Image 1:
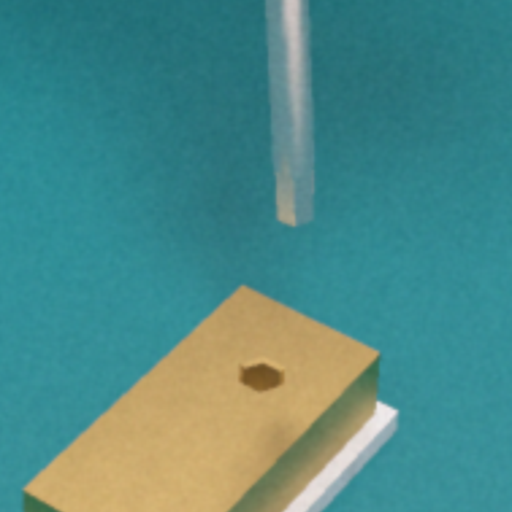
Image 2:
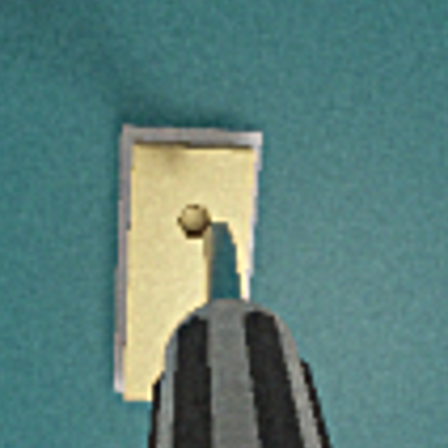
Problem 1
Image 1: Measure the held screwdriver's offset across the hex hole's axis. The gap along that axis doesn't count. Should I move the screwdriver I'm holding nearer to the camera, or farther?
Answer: I should move it nearer.
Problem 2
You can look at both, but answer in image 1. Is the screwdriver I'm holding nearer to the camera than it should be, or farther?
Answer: It's farther than it should be.
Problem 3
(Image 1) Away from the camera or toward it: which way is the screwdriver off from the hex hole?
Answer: away
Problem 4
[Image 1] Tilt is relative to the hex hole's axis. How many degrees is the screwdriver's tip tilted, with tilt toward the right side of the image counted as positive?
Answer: 4°
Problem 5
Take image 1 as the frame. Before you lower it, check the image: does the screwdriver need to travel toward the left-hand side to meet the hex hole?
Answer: Yes
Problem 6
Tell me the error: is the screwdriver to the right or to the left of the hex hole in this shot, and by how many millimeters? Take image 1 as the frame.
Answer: To the right, 4.0 millimeters
